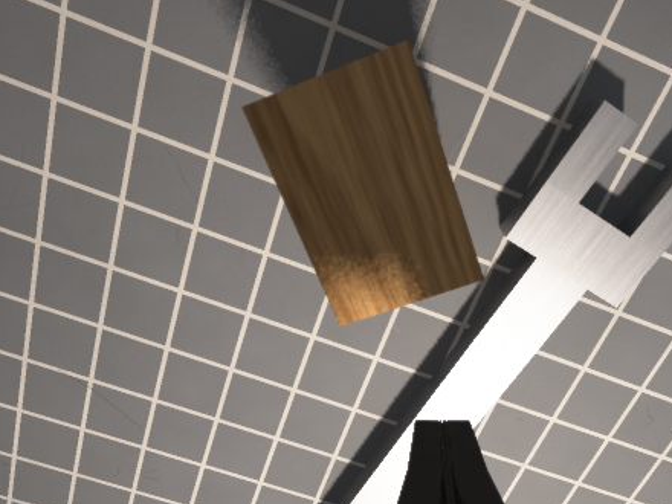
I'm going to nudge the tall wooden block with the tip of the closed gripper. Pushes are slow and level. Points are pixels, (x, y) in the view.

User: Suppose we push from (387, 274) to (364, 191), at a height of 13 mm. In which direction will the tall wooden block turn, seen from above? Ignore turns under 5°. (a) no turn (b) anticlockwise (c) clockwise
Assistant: c
